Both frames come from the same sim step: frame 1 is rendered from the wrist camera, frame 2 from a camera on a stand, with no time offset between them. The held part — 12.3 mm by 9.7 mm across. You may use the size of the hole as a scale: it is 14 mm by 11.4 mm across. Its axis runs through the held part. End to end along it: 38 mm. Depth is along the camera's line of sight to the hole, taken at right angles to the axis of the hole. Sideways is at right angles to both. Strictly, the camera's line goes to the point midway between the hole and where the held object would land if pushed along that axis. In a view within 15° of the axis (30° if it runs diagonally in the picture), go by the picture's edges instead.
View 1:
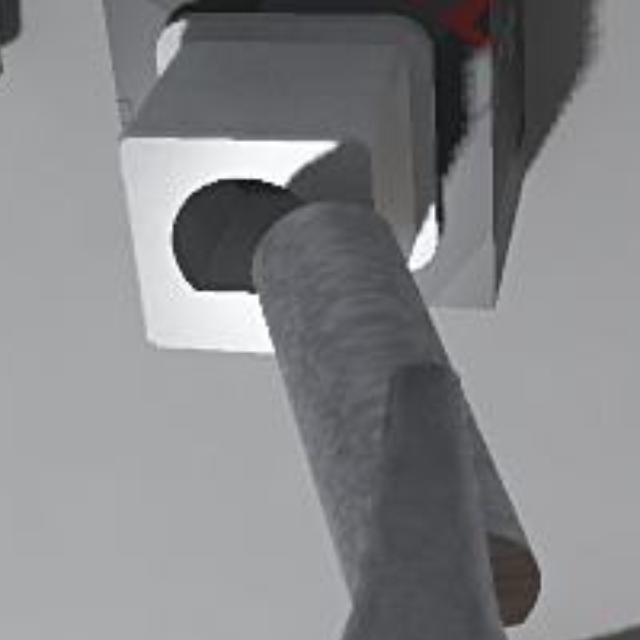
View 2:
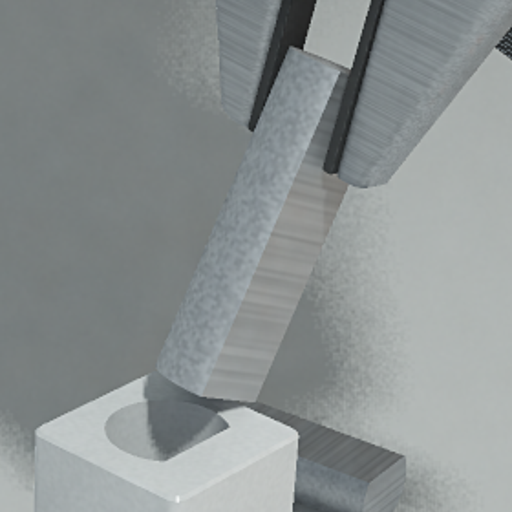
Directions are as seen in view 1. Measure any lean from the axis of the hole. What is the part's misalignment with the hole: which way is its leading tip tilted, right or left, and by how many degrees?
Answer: Left, 24 degrees

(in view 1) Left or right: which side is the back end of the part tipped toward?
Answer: Right

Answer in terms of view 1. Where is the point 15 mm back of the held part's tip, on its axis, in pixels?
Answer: [367, 377]

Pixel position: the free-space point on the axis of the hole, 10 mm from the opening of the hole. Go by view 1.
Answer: [221, 313]

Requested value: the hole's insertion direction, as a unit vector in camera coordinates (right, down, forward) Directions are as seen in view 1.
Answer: [0.20, -0.55, 0.81]

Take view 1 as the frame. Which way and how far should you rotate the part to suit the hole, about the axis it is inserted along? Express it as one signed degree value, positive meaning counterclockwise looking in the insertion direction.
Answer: +3°

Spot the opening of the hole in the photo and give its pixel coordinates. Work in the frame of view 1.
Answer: [251, 250]

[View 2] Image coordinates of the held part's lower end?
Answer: [206, 386]

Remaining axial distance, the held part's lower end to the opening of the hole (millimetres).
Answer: 2.7 mm

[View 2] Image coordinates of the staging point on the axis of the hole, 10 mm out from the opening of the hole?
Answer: [172, 349]

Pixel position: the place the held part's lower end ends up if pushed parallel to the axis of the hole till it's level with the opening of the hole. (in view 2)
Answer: [205, 407]

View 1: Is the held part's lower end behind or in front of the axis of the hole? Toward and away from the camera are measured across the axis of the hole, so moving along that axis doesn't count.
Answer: in front

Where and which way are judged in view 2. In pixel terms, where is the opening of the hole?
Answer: [168, 430]

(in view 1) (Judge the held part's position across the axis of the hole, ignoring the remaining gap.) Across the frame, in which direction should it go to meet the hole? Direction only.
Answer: left

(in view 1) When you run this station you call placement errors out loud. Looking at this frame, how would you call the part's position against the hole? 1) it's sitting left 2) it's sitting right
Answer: 2

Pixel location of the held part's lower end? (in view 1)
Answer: [325, 263]

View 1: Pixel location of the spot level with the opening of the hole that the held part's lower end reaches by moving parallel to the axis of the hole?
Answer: [332, 247]
